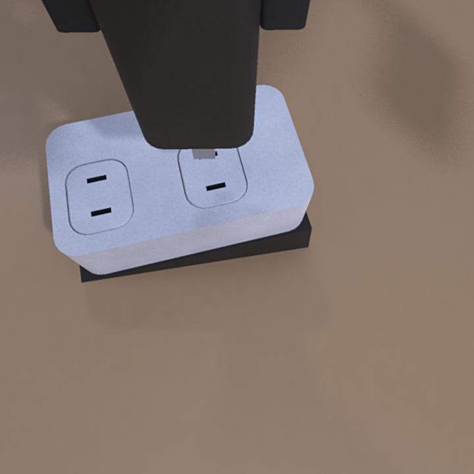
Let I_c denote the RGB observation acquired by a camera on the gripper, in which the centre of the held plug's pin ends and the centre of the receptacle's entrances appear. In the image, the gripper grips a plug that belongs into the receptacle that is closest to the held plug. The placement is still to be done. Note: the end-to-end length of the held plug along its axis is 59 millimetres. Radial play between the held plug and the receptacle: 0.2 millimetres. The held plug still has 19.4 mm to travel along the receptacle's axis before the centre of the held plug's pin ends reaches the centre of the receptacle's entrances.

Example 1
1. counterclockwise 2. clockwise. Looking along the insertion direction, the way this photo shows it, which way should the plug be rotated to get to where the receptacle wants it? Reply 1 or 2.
1
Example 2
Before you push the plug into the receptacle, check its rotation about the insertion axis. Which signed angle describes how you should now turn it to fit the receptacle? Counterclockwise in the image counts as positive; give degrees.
+13°
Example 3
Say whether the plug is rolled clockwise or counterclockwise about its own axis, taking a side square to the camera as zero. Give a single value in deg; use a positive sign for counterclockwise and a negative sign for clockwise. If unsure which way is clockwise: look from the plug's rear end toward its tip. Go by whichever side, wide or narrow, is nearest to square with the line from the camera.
-8
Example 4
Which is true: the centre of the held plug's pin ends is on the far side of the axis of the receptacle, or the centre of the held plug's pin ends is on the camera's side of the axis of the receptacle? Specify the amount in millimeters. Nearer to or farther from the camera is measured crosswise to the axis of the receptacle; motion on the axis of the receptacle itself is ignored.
Camera's side, 0.2 mm
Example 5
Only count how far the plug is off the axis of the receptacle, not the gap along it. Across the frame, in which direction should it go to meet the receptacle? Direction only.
right
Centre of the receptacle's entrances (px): (211, 170)
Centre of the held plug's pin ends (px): (205, 138)
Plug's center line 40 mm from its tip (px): (188, 22)
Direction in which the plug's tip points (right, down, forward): [0.01, 0.34, 0.94]
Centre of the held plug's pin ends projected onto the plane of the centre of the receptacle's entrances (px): (209, 171)
